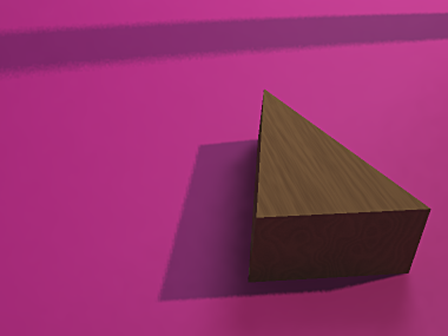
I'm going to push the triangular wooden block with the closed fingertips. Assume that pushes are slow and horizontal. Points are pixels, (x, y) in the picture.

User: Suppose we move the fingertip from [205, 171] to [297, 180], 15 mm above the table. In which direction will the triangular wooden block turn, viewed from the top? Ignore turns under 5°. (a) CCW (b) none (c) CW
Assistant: c
